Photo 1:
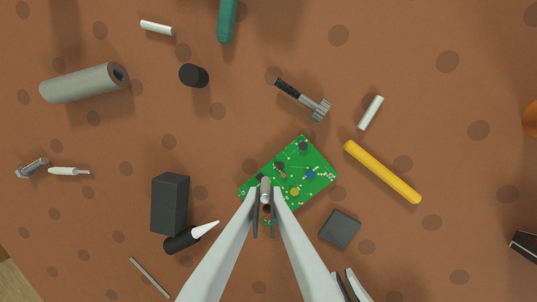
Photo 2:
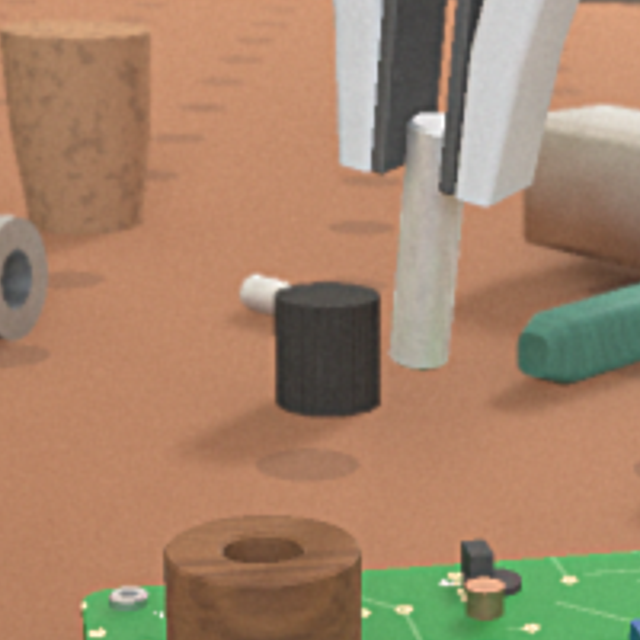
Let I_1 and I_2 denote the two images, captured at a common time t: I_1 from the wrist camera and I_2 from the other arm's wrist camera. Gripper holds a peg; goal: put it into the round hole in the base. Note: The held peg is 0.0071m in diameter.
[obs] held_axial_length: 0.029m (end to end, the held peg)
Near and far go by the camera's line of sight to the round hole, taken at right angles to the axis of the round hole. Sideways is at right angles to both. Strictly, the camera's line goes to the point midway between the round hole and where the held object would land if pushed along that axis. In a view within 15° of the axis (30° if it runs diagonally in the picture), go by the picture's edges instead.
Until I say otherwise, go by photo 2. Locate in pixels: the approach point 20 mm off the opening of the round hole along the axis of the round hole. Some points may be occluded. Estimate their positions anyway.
x=257, y=370
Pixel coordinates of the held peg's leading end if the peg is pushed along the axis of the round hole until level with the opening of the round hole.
x=418, y=471
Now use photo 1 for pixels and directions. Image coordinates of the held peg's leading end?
x=265, y=180
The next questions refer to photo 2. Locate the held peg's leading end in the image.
x=418, y=359
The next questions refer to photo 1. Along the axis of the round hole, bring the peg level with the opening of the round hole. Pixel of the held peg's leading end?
x=268, y=174
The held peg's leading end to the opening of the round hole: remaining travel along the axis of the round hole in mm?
14.0 mm
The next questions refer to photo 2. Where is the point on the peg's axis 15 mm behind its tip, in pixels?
x=429, y=241
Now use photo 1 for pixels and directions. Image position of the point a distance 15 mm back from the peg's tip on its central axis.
x=265, y=188
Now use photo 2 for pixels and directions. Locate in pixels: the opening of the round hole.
x=262, y=547
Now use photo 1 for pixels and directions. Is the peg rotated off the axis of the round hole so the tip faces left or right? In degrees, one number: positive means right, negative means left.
-9
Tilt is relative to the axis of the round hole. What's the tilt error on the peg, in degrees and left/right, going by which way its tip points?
9° left
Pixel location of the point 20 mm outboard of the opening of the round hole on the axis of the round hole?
x=263, y=221
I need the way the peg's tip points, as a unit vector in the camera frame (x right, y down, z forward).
[0.01, -0.28, 0.96]
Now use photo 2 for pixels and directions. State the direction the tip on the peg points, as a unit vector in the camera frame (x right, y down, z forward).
[-0.12, 0.86, 0.49]
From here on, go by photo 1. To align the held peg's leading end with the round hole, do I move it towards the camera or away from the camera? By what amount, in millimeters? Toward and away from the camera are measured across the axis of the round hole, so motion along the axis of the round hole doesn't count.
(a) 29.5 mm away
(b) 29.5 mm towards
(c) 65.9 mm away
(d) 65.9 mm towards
a
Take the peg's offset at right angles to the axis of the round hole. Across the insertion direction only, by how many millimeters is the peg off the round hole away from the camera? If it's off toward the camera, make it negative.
-29.5 mm
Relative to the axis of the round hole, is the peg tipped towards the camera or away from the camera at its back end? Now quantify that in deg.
2° away
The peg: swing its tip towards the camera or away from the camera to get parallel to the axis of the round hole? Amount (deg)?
2° away
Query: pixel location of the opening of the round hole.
x=267, y=209
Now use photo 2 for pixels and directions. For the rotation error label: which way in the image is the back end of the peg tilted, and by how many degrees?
Right, 4°
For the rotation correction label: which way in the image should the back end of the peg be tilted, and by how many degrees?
Left, 4°
